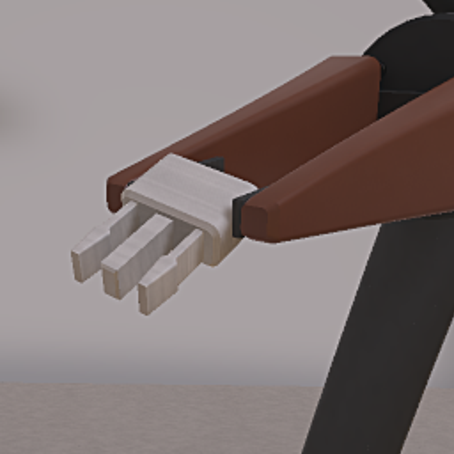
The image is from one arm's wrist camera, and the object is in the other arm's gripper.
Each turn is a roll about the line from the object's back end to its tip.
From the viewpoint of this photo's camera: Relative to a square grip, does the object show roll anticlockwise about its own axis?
no
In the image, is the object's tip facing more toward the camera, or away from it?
toward
